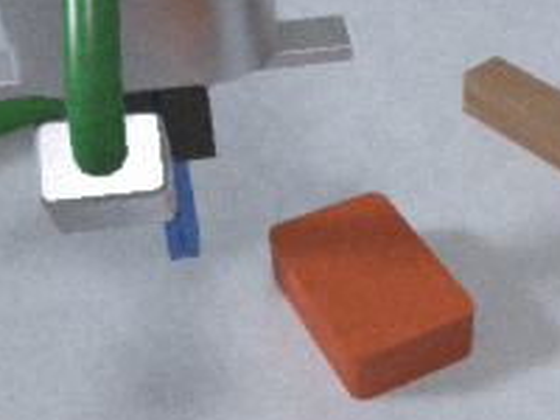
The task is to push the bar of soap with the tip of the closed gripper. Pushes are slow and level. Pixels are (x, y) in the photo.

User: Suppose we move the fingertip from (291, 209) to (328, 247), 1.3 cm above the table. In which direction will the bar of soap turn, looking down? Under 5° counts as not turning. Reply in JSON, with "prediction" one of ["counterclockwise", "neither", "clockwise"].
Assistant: {"prediction": "neither"}
